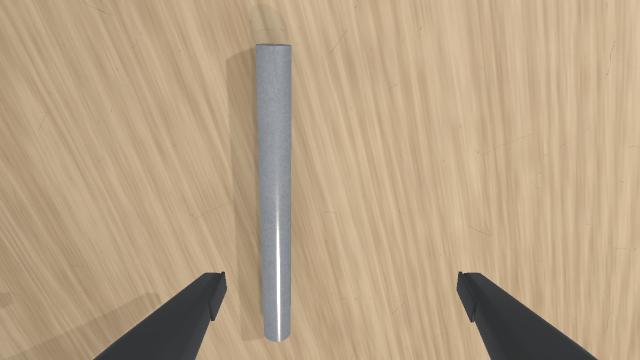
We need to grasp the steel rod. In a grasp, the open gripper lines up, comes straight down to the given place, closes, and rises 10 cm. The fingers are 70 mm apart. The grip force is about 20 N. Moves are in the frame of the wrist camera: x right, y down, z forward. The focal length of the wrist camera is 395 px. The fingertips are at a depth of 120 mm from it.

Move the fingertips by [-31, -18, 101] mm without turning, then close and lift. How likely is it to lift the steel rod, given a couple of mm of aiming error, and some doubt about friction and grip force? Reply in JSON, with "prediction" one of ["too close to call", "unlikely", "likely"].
{"prediction": "likely"}

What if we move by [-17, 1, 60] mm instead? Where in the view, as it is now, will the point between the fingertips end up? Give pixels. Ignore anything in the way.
[296, 249]

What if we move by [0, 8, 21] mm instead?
[337, 287]

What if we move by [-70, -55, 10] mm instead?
[124, 103]
